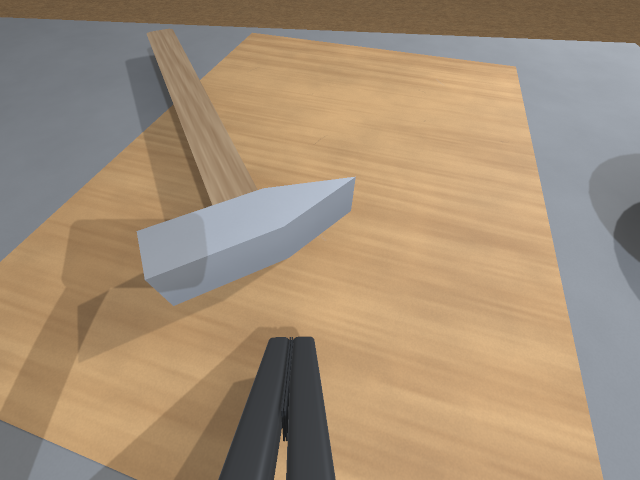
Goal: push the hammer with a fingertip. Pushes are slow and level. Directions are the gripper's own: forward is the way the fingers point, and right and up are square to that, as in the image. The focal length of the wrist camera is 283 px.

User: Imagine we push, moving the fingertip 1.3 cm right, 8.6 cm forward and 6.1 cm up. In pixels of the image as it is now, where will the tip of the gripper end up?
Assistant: (318, 170)

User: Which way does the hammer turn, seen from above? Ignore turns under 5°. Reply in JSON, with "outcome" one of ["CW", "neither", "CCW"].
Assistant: {"outcome": "CCW"}

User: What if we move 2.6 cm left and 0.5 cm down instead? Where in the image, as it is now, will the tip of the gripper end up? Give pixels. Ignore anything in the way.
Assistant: (228, 360)

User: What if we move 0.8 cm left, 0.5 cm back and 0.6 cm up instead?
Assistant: (269, 347)
